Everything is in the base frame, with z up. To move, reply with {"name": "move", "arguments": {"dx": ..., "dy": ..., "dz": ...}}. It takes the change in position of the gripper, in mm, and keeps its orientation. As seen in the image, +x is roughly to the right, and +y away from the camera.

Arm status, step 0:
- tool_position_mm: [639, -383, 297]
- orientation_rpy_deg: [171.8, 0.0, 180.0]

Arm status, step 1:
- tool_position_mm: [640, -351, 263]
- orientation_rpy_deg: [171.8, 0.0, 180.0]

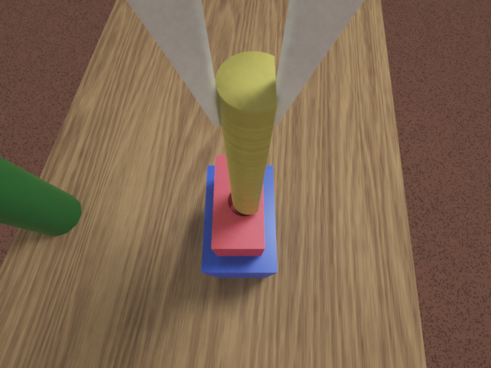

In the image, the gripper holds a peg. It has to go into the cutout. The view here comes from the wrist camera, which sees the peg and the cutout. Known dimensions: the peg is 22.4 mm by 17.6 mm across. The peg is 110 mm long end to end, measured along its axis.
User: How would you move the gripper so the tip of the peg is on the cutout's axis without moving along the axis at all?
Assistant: {"name": "move", "arguments": {"dx": -3, "dy": 1, "dz": 0}}

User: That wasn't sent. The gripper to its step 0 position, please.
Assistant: {"name": "move", "arguments": {"dx": -1, "dy": -32, "dz": 34}}

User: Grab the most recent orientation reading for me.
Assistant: [171.8, 0.0, 180.0]

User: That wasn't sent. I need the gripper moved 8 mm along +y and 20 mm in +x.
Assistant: {"name": "move", "arguments": {"dx": 20, "dy": 8, "dz": 0}}
